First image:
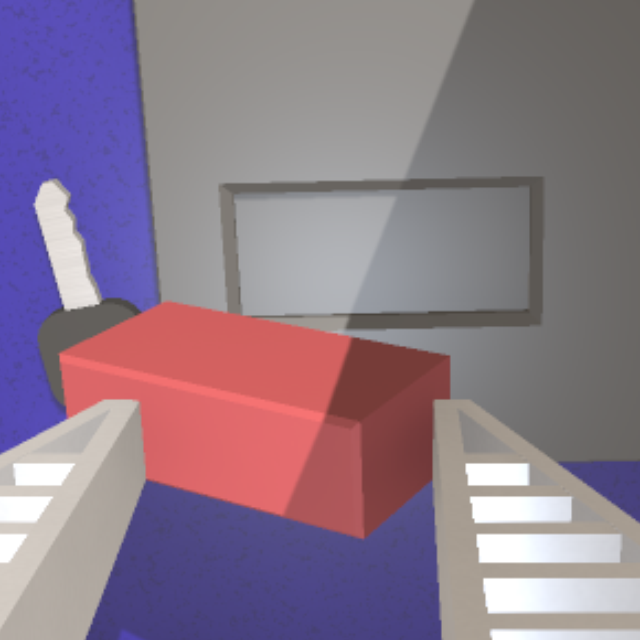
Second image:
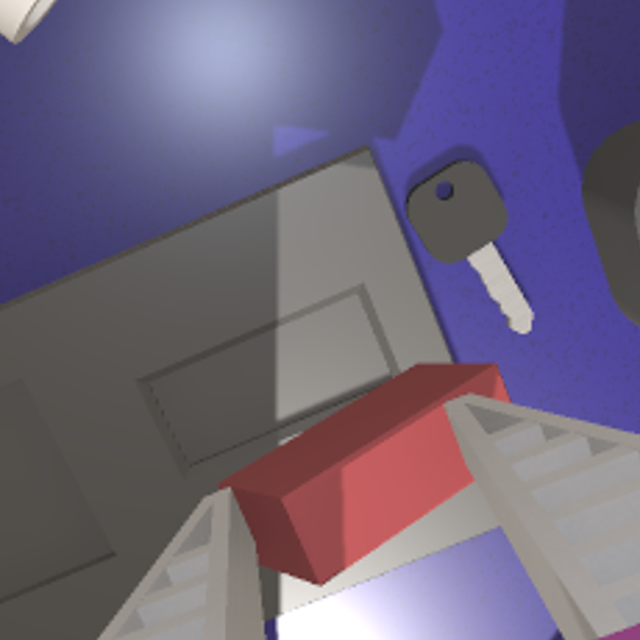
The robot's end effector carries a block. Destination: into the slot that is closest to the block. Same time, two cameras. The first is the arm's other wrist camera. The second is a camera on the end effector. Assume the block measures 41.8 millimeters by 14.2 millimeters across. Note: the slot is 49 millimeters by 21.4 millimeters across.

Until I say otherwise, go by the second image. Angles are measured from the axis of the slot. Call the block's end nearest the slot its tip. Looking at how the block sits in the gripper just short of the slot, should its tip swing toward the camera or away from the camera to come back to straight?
Its tip should swing 10° toward the camera.
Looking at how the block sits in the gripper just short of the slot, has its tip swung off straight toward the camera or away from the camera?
Its tip has swung 10° away from the camera.
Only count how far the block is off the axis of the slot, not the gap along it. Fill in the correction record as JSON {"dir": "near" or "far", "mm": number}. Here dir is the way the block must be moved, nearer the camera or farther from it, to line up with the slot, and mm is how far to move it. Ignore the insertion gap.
{"dir": "far", "mm": 3}
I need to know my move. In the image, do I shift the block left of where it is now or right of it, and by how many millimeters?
Left of it, 9 mm
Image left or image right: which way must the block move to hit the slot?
Image left
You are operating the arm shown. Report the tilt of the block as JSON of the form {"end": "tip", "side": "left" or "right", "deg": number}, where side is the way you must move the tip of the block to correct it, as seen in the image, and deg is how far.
{"end": "tip", "side": "right", "deg": 28}
